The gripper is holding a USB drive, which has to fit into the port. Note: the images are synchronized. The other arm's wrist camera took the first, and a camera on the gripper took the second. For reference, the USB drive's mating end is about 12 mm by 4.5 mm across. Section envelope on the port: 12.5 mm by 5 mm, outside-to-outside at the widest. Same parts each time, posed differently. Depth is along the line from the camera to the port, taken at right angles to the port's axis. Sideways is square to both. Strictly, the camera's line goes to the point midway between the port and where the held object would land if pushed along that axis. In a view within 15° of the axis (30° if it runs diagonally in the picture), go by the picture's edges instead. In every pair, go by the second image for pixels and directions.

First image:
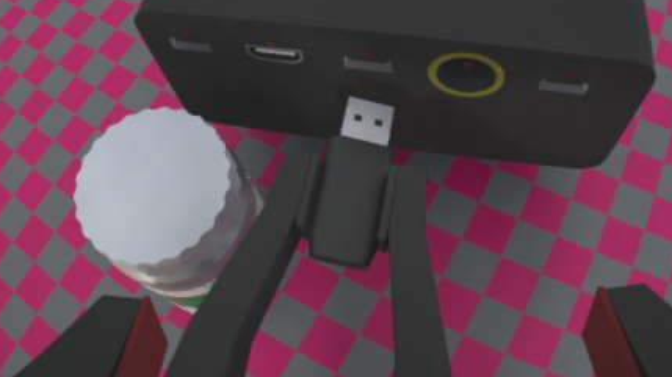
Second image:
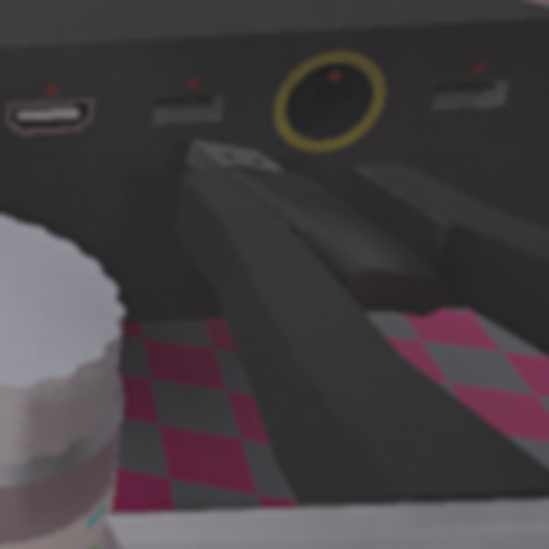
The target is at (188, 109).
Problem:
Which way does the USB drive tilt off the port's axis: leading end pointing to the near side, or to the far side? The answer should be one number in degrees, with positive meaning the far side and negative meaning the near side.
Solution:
0

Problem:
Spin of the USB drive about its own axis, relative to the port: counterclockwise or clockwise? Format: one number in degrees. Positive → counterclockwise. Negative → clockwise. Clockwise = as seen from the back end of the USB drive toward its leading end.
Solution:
-14

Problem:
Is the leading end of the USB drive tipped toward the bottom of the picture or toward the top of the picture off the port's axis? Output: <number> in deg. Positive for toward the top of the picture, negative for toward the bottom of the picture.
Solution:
0

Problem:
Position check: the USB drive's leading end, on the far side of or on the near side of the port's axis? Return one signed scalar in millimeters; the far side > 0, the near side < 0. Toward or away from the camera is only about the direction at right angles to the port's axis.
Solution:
5

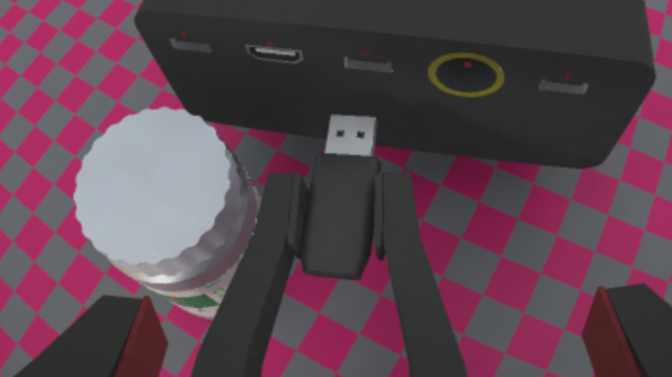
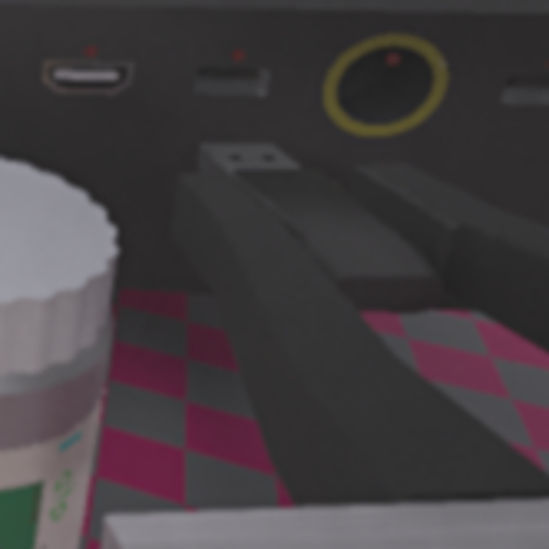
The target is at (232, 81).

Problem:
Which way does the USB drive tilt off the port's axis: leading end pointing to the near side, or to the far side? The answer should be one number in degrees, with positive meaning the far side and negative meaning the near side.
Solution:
-2

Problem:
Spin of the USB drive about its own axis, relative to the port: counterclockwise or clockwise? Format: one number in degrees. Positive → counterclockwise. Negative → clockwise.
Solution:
2

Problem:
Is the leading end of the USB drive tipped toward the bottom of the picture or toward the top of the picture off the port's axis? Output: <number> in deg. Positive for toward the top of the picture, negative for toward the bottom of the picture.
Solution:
-3

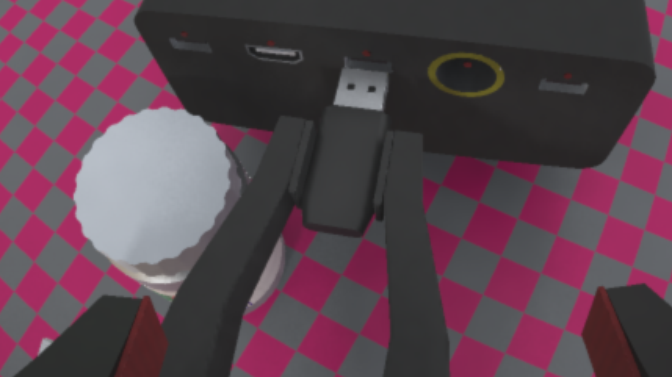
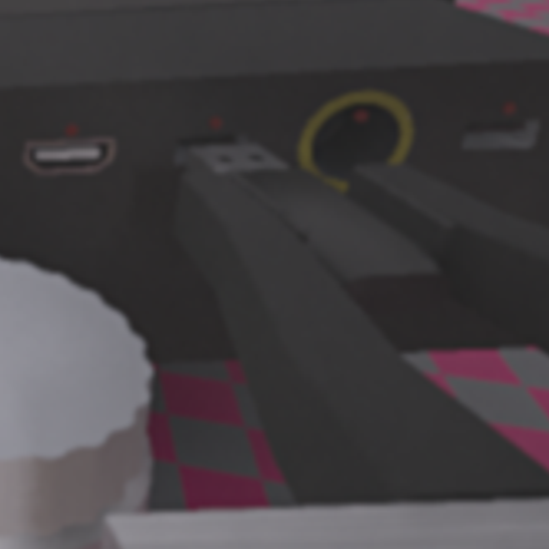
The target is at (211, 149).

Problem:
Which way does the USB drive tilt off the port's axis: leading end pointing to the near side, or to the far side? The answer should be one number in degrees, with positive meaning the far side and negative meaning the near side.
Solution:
0

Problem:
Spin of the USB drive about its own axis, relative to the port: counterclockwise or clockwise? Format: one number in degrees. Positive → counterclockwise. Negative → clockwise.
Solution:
0

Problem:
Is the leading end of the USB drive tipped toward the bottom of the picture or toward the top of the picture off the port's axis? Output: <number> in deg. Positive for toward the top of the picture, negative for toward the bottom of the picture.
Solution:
0

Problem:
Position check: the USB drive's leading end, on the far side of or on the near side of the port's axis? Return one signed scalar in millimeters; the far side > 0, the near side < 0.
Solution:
0

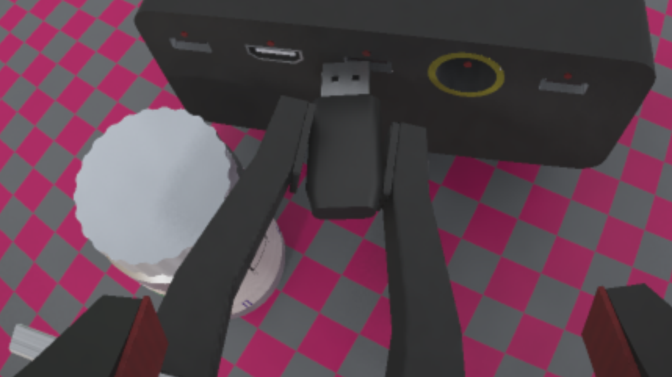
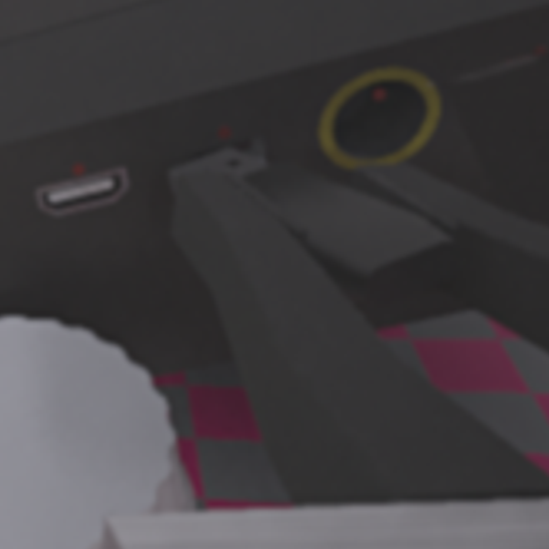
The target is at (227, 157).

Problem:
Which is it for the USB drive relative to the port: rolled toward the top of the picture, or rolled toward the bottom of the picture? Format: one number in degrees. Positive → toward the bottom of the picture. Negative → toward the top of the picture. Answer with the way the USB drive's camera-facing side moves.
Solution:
2

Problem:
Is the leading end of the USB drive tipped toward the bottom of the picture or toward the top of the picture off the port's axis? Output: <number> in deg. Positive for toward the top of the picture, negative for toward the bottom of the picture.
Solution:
-13

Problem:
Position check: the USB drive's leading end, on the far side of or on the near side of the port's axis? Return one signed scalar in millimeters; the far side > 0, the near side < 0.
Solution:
-3

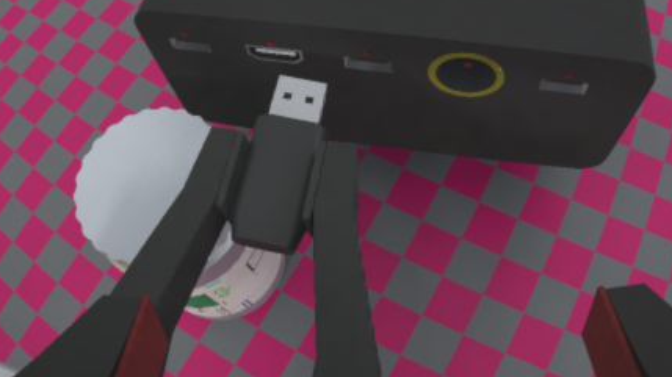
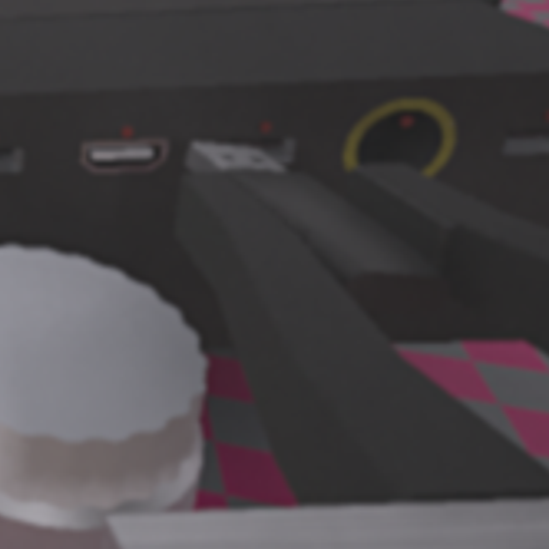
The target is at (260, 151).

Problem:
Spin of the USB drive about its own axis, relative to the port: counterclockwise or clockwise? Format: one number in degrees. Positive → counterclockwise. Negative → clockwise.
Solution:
-9

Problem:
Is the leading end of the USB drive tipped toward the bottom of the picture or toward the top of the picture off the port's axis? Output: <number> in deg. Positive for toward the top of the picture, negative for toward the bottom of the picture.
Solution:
-3

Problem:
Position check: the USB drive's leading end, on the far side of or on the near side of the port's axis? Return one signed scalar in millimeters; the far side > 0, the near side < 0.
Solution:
-14

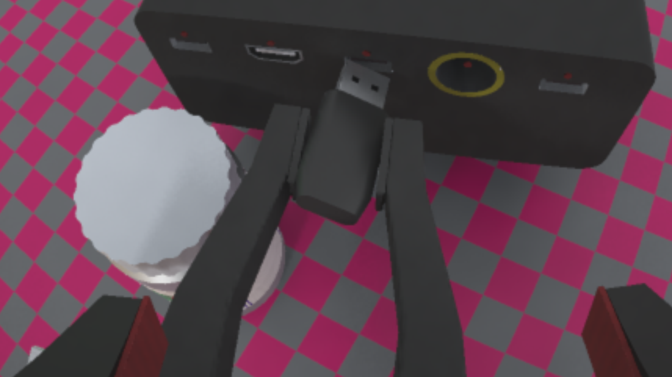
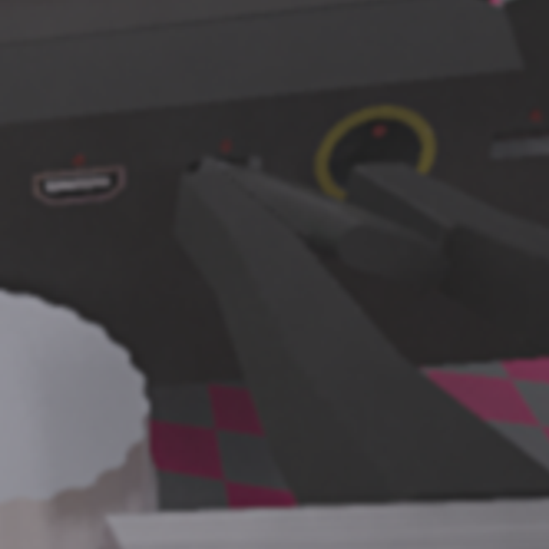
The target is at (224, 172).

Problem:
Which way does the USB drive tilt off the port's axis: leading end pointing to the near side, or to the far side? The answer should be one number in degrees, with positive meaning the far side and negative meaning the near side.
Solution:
10

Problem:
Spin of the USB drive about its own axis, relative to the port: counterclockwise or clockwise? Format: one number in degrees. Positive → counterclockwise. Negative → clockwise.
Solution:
-25

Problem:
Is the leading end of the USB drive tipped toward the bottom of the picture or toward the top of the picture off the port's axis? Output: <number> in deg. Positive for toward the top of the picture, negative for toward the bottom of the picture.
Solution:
-8

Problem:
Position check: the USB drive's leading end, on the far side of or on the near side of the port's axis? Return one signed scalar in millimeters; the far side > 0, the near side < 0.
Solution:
0
